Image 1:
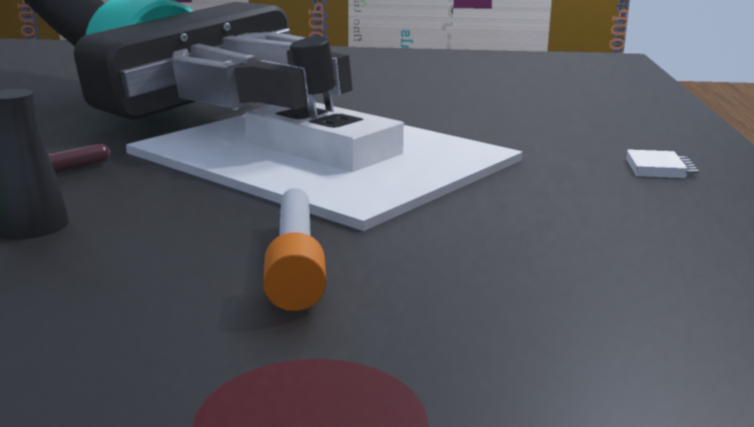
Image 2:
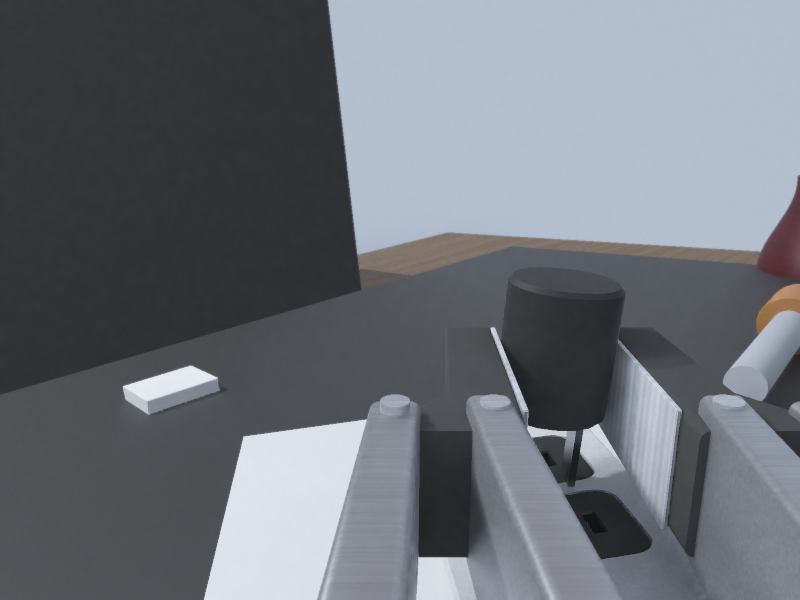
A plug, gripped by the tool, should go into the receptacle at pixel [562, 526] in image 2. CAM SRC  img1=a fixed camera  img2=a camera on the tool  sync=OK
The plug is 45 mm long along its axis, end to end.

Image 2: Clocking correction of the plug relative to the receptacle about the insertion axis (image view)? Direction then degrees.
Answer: CCW 7 deg

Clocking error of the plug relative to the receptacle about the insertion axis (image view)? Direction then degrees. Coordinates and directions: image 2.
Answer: CW 7 deg

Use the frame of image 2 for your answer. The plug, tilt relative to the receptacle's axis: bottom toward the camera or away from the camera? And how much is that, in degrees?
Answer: 1 degree away

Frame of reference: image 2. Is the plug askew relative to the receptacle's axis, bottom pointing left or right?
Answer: left

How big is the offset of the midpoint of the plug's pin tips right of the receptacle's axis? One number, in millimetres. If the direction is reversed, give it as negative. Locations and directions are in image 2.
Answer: -4.3

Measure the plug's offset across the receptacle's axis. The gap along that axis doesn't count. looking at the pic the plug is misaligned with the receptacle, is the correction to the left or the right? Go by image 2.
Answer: to the right

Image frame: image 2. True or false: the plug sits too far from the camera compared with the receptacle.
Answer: True

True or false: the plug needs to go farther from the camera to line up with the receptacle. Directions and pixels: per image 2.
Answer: False
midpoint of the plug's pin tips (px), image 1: (322, 115)
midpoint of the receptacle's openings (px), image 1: (302, 112)
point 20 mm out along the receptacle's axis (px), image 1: (301, 79)
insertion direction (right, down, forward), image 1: [-0.01, 0.93, 0.36]
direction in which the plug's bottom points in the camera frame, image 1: [0.14, 0.89, 0.44]
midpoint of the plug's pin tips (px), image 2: (538, 478)
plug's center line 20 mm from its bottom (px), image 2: (550, 393)
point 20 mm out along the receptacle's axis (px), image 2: (557, 431)
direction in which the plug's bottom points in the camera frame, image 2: [-0.07, 0.96, 0.28]
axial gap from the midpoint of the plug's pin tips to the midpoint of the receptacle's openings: 1.4 mm
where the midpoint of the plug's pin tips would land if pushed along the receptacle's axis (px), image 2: (538, 484)
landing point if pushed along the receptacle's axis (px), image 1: (322, 117)
